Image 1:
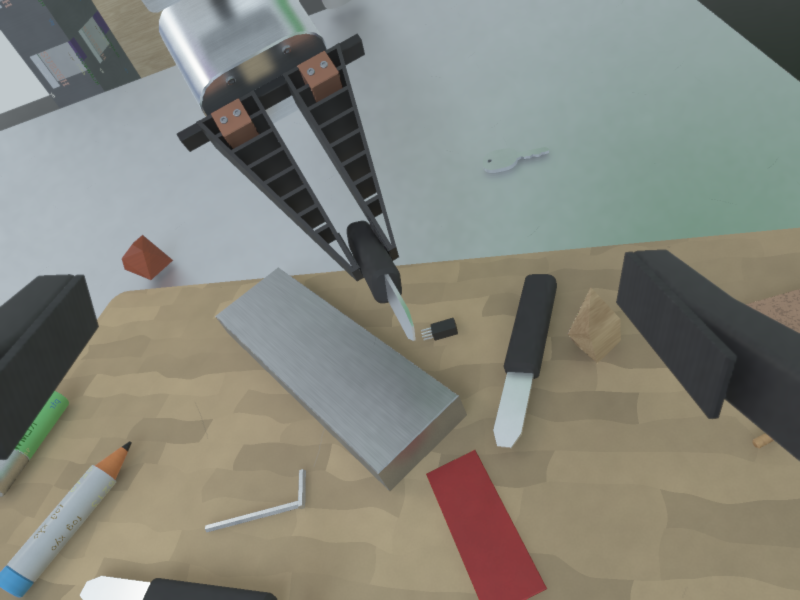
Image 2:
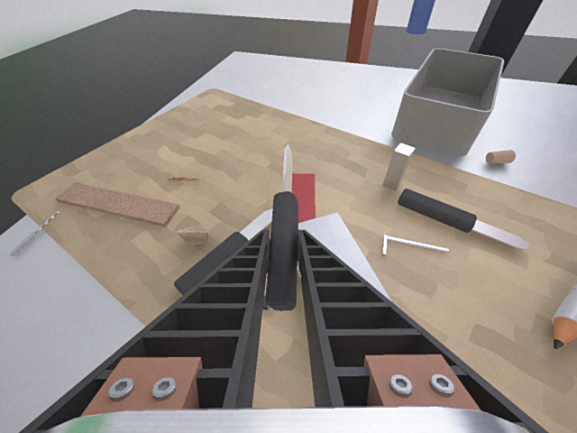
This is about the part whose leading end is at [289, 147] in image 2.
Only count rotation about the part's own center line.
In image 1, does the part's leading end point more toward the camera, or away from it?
toward

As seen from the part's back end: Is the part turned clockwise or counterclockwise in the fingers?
counterclockwise

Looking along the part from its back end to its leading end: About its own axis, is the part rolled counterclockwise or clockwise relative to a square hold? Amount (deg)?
counterclockwise, 18.4°
